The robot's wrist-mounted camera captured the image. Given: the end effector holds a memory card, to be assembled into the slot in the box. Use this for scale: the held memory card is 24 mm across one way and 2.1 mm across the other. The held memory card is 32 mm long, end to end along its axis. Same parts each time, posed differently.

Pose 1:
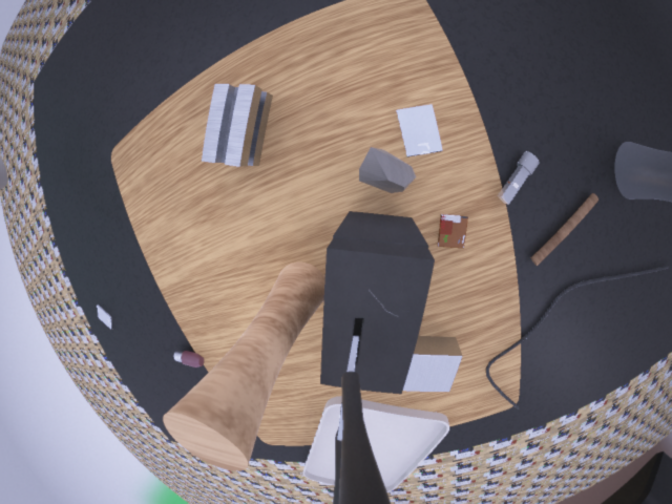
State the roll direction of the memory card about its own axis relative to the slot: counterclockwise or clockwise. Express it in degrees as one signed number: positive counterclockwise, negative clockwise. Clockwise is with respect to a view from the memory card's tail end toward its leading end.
0
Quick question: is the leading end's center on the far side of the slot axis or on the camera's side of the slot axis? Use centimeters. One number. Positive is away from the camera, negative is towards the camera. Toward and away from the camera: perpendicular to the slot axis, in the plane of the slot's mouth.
0.00
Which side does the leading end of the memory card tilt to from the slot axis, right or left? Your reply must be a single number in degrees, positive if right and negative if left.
0
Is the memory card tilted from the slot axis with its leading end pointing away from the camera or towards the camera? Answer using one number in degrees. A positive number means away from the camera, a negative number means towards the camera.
0
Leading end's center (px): (353, 359)

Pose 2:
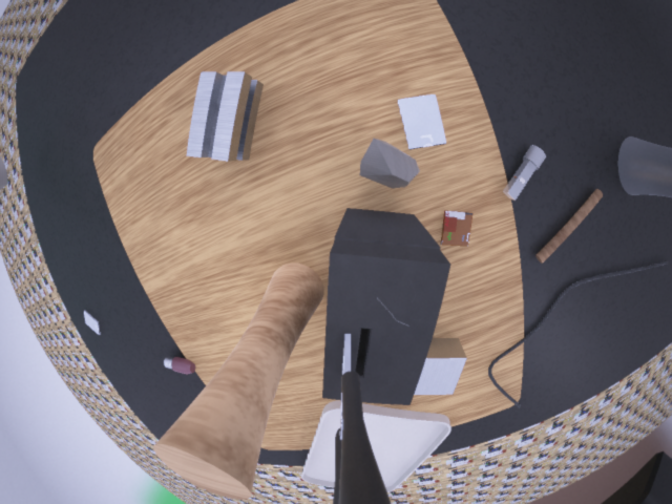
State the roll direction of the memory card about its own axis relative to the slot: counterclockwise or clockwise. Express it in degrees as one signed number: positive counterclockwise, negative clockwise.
1
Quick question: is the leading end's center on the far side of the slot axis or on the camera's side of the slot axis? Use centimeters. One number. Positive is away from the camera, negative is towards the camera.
0.13
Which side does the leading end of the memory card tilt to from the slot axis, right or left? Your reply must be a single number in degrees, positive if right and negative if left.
-4
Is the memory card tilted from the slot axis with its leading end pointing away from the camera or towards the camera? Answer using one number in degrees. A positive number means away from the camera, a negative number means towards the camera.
-2
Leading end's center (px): (346, 356)

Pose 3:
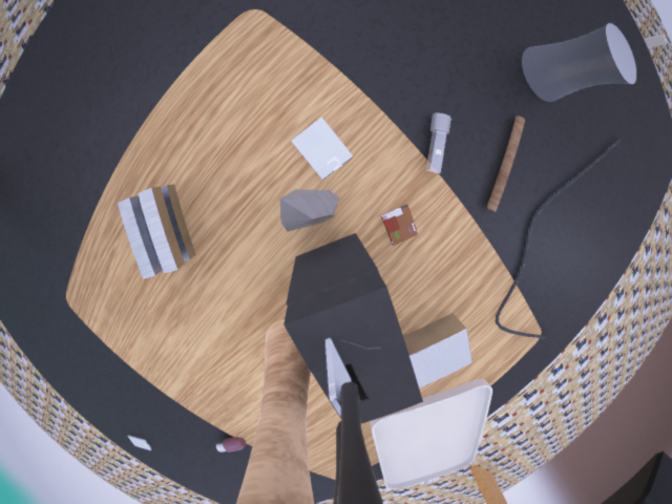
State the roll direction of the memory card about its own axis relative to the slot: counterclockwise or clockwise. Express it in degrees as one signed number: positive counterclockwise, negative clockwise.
0
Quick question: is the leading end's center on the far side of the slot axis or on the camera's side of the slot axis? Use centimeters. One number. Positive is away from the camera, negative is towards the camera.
-1.81
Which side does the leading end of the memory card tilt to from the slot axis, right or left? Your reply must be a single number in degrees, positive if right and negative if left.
0
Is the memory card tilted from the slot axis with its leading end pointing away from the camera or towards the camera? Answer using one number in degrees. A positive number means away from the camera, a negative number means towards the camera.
0
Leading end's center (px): (338, 360)

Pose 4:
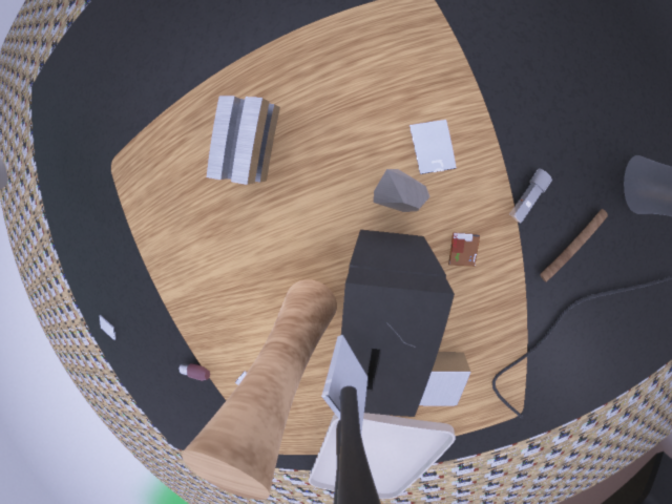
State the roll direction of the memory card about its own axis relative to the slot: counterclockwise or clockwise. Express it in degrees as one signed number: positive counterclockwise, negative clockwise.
30
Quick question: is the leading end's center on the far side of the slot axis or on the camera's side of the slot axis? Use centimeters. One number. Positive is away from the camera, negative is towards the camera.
-1.17
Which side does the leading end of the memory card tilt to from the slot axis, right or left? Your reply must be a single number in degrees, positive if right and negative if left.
0
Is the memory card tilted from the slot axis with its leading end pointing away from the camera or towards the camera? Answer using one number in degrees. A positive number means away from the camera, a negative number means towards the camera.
0
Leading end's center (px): (353, 357)

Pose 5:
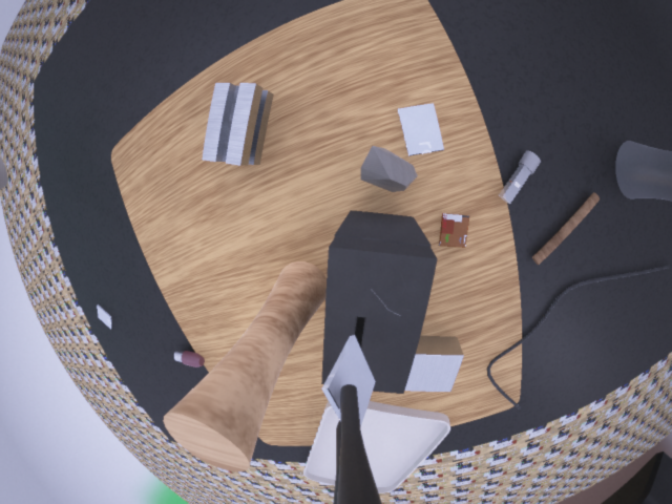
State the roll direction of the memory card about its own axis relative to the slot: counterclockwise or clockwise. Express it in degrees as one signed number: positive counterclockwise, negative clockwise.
28
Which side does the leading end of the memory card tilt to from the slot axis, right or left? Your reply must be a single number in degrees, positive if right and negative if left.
9
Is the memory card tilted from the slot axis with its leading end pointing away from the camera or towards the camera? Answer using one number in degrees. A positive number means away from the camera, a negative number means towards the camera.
3
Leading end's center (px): (363, 359)

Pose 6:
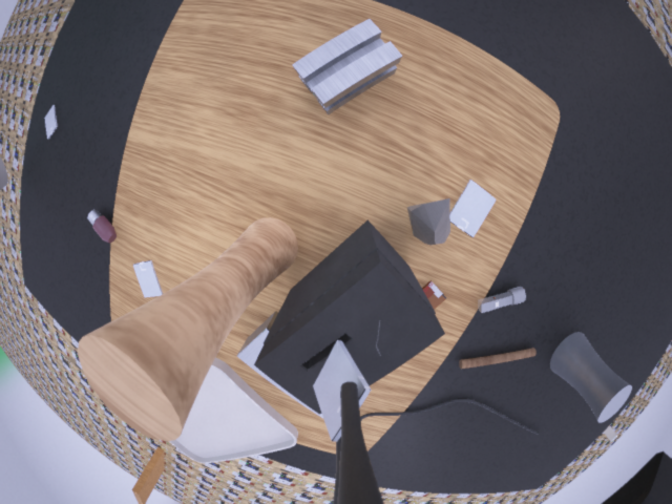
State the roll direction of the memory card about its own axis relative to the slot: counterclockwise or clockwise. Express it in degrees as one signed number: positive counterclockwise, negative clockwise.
20
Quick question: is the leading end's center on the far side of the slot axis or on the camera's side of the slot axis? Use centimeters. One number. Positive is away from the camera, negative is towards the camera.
0.32
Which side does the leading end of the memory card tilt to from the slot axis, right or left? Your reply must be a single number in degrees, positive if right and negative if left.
-17
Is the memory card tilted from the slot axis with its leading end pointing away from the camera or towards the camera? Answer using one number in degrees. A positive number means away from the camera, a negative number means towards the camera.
8
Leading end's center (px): (326, 364)

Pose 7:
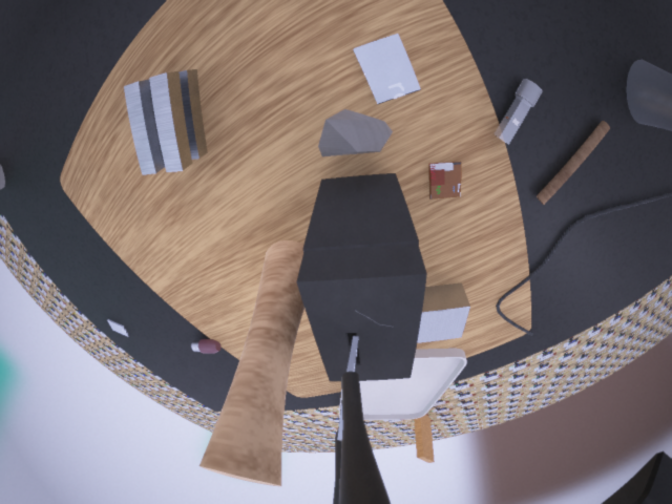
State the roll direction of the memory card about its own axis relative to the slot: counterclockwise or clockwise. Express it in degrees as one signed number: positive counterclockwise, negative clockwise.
-9
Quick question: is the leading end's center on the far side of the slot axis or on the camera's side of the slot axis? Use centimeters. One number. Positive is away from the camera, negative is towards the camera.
-0.22
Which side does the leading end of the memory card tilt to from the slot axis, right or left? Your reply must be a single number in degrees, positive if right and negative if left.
5
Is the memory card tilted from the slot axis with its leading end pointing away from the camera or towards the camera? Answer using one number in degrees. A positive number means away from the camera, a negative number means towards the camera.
20
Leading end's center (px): (353, 359)

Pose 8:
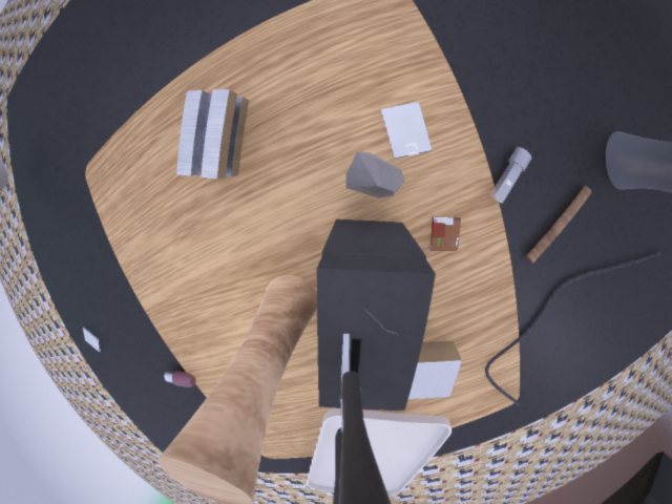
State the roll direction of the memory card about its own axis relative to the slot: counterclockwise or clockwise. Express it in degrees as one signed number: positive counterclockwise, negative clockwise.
3
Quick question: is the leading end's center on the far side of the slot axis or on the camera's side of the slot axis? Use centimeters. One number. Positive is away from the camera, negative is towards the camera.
-0.43
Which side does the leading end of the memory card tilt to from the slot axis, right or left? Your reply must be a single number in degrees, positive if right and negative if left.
-2
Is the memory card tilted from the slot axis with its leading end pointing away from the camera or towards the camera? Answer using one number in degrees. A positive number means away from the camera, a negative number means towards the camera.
-3
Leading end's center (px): (346, 356)
